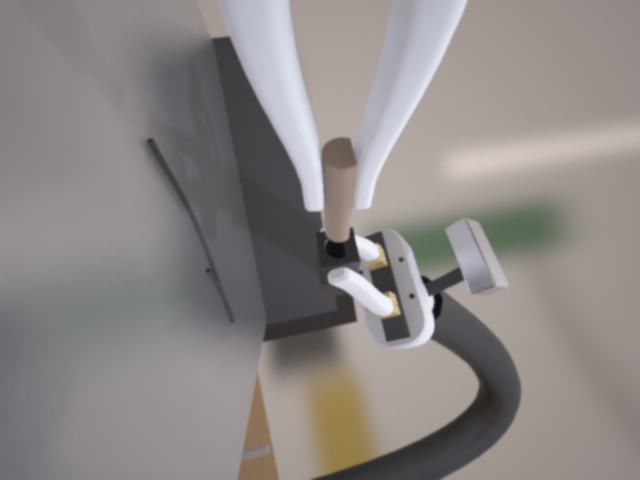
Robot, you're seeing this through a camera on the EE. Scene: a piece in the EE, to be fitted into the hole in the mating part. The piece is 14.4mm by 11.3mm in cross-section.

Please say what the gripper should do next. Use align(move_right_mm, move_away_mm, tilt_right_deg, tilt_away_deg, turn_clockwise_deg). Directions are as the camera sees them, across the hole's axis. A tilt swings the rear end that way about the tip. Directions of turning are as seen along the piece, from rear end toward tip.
align(-0.2, 2.0, 0, 0, 0)
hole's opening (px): [337, 246]
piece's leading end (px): [338, 229]
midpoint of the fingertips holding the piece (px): [337, 198]
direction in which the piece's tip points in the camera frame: [0.04, 0.44, 0.90]
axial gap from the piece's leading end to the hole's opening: 25.5 mm
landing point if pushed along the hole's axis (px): [337, 249]
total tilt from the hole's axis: 0.0 deg
